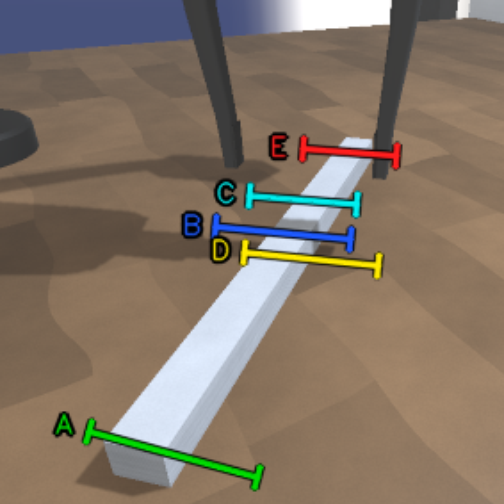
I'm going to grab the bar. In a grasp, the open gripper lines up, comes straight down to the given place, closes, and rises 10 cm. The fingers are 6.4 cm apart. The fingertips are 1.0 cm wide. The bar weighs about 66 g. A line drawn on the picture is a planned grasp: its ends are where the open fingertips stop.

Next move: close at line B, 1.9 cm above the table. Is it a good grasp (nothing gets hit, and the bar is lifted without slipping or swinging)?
No
